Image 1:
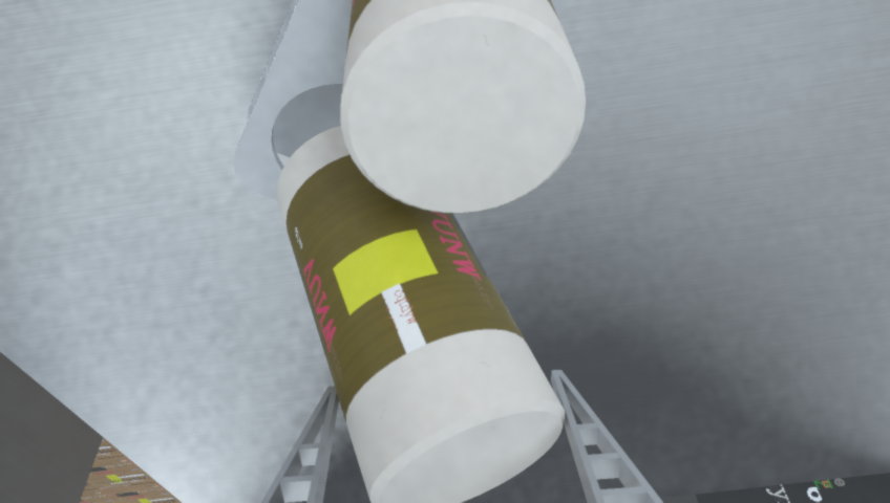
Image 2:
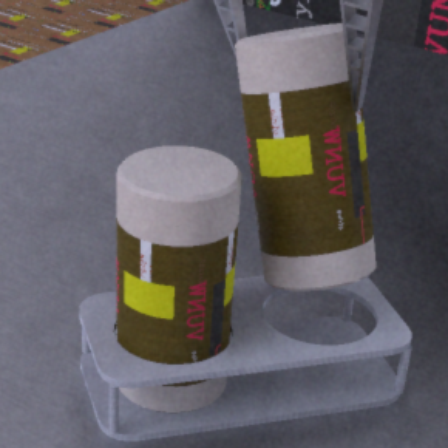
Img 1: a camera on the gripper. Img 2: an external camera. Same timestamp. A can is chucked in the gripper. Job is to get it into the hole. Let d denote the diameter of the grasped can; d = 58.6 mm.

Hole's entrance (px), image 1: x=345, y=148
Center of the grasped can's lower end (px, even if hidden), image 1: x=350, y=181
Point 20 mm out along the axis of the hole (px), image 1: x=343, y=178
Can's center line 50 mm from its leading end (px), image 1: x=390, y=272
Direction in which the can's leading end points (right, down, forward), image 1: [-0.37, -0.71, 0.60]
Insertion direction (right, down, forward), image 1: [-0.06, -0.72, 0.69]
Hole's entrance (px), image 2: x=320, y=312
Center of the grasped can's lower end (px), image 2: x=320, y=275
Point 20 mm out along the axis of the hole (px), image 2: x=324, y=280
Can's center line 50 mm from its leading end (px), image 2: x=310, y=180
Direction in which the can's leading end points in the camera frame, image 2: [0.15, 0.93, 0.34]
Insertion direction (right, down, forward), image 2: [-0.04, 0.81, 0.58]
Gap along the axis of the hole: 22 mm
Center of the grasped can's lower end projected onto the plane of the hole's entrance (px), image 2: x=315, y=310
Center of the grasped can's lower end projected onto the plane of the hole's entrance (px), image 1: x=353, y=148

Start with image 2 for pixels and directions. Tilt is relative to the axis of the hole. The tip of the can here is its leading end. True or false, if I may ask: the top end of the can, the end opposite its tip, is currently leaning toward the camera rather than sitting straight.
False

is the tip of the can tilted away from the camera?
no

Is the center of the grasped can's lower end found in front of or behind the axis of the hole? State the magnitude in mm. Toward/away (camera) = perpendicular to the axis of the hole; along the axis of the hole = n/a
Behind, 2 mm

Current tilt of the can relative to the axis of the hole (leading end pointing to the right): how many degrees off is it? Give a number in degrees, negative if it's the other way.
13

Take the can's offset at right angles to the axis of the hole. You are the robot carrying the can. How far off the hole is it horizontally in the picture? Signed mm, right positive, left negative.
-3 mm
